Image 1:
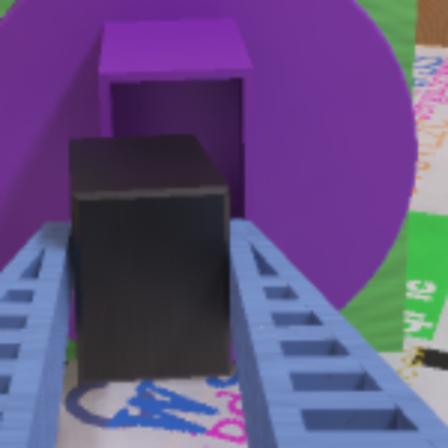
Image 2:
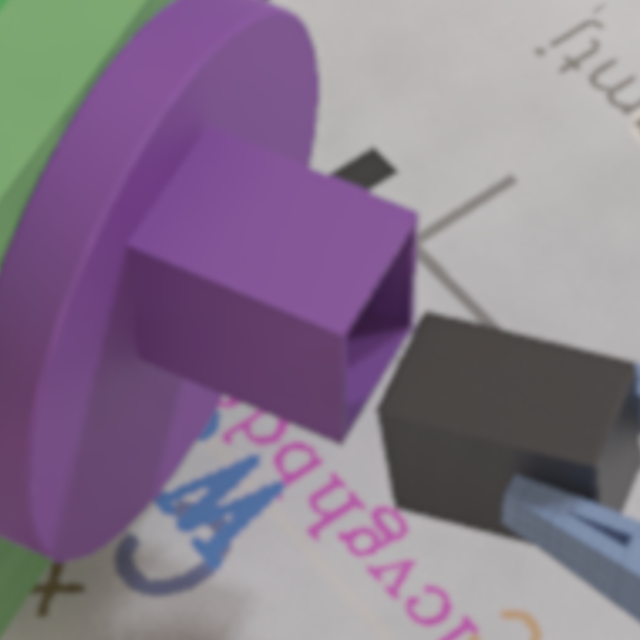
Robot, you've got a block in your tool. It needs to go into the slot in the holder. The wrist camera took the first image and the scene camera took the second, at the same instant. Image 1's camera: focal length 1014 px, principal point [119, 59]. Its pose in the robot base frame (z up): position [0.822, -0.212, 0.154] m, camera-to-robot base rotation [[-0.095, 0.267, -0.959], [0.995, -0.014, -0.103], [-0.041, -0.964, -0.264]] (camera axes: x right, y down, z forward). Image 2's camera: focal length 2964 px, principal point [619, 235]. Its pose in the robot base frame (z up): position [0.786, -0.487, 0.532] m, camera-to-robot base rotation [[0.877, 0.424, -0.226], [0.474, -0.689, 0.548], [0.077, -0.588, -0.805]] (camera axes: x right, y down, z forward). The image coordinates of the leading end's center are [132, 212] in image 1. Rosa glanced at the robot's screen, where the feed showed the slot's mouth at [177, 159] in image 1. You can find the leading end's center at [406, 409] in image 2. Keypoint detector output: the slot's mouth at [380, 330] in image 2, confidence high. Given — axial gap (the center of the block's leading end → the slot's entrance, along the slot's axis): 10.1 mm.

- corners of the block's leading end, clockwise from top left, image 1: [73, 142], [188, 137], [190, 281], [78, 286]
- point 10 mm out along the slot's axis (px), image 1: [179, 178]
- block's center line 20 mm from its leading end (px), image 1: [141, 244]
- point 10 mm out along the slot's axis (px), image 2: [429, 351]
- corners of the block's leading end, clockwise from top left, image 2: [420, 315], [435, 409], [392, 501], [375, 409]
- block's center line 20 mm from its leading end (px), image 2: [508, 435]
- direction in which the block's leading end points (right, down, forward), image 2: [-0.94, -0.22, 0.24]
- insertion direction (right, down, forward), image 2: [-0.91, -0.37, 0.18]
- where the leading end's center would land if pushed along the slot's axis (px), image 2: [357, 388]
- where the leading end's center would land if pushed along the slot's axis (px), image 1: [133, 192]
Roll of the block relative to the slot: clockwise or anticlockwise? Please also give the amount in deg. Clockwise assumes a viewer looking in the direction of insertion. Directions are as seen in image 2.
1° clockwise
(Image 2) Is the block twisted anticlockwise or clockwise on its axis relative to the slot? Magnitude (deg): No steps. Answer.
1° clockwise
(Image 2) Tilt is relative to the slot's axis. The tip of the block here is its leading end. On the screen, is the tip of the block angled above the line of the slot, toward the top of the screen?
No
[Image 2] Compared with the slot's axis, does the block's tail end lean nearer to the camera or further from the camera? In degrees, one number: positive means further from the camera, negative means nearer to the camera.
-4
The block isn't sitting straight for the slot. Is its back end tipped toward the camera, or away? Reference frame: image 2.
Toward
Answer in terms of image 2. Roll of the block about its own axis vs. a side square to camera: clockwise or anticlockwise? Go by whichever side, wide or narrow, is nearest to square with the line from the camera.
clockwise
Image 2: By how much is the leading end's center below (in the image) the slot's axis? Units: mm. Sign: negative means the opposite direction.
11.4
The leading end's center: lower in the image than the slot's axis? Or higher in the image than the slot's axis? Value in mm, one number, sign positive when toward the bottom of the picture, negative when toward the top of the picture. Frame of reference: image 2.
11.4
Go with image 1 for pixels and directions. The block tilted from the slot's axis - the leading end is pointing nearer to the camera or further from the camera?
further
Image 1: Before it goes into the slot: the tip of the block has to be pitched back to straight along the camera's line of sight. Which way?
Toward the lens
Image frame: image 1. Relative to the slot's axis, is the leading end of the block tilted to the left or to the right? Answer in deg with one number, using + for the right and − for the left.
-5
